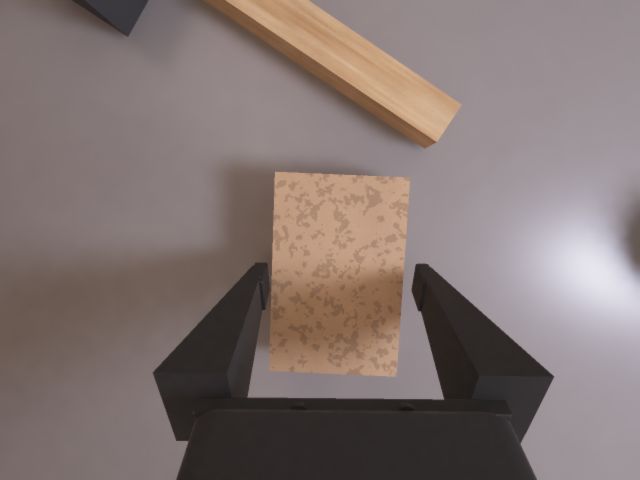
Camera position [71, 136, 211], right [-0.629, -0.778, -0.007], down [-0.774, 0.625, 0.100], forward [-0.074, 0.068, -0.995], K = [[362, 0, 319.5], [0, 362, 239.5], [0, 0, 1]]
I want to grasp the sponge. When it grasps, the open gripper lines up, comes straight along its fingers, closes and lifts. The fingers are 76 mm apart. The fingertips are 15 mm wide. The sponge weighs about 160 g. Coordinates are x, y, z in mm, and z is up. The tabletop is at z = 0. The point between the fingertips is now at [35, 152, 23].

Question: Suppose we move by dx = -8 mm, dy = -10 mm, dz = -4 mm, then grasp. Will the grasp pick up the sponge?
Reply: No

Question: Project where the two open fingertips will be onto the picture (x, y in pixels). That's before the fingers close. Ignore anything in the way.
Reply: [293, 274] and [434, 275]
